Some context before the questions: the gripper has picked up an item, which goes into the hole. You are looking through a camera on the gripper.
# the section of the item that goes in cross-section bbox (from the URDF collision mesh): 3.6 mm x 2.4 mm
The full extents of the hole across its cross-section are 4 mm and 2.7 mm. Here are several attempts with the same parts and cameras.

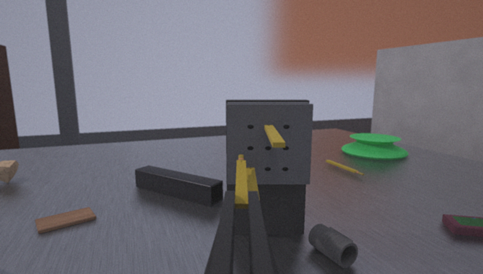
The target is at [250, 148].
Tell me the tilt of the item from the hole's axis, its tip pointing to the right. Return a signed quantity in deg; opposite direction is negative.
0
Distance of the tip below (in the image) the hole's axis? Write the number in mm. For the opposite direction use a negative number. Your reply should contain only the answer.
4.5
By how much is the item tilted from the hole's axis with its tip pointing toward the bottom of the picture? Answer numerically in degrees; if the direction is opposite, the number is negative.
-5

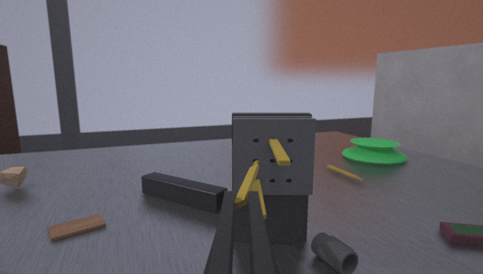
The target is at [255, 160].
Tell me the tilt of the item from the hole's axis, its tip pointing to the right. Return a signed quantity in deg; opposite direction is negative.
9
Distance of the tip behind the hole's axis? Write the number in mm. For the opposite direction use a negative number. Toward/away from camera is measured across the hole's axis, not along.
-1.9

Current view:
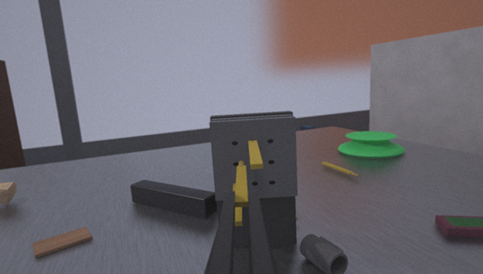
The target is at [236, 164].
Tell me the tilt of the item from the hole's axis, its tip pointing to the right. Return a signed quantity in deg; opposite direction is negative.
0
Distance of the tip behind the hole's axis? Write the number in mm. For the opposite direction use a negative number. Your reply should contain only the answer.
-1.9
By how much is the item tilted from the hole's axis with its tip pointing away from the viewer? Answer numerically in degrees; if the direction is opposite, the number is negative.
0

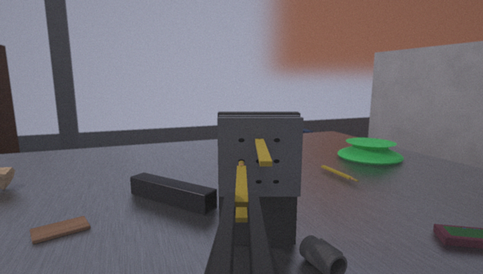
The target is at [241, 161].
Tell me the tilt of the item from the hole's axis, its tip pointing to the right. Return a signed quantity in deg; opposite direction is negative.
0
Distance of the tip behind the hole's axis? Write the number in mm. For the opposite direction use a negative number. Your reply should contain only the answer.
0.0
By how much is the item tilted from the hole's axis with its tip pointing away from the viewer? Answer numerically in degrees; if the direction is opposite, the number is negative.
0

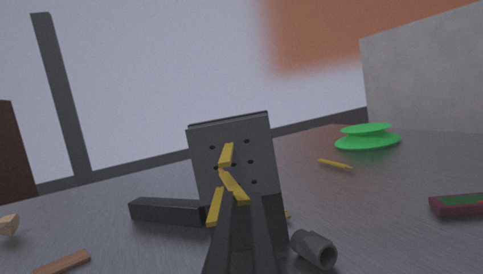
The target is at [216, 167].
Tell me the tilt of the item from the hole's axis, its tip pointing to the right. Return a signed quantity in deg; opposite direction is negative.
-12
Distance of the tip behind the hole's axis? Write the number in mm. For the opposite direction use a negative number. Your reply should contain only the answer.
-1.5
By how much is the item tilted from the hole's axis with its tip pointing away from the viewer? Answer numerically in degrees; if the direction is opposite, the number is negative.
6

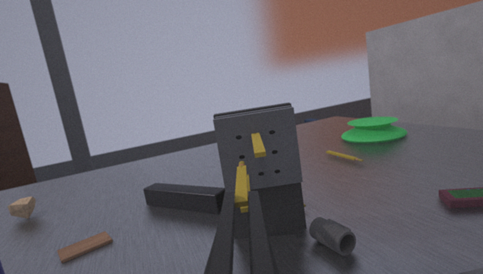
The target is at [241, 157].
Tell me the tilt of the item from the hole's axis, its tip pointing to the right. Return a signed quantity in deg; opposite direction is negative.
0
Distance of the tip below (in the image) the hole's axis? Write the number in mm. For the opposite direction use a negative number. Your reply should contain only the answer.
0.1
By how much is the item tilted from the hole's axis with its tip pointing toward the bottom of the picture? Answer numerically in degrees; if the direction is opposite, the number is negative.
0

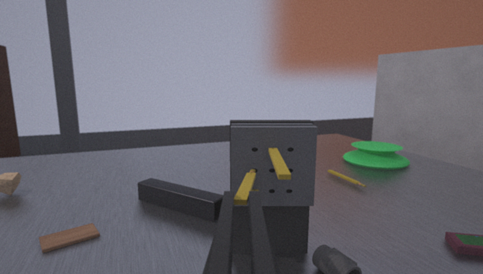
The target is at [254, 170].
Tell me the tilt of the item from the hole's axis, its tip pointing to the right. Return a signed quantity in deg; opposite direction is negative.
6
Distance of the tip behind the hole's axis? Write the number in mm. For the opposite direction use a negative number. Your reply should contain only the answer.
-0.2
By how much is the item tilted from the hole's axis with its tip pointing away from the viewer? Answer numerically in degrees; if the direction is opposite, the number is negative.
6

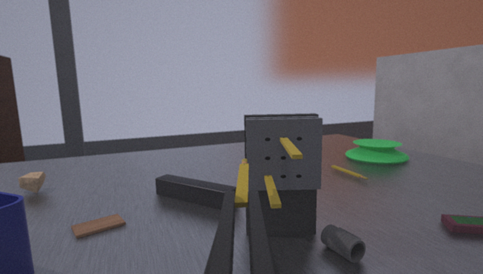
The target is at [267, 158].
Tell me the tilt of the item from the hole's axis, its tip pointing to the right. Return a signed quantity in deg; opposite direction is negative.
2
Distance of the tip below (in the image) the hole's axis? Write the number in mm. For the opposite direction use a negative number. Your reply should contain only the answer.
-5.0
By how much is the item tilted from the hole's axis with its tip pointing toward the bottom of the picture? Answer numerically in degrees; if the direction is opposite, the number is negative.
-3
